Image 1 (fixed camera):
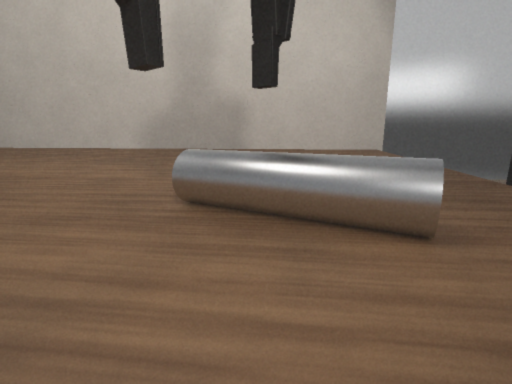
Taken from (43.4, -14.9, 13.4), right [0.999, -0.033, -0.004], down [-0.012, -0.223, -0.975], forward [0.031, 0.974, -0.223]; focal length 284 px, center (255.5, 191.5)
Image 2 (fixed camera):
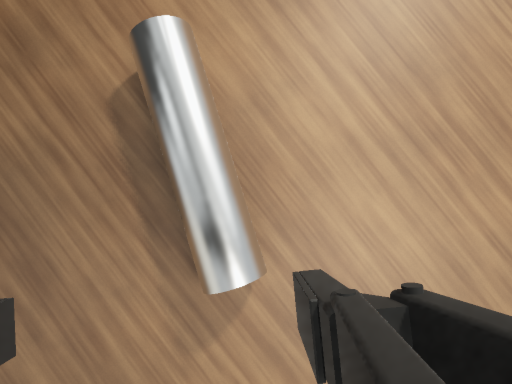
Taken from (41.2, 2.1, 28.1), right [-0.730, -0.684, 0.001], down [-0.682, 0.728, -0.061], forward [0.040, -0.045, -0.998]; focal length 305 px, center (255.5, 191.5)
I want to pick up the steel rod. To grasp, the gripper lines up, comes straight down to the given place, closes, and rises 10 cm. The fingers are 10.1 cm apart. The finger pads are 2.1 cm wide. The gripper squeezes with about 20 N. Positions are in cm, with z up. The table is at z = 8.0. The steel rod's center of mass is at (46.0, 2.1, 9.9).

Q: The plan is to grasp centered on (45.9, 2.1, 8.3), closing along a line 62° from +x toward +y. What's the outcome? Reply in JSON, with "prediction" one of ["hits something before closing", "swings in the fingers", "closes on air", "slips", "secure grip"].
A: {"prediction": "secure grip"}
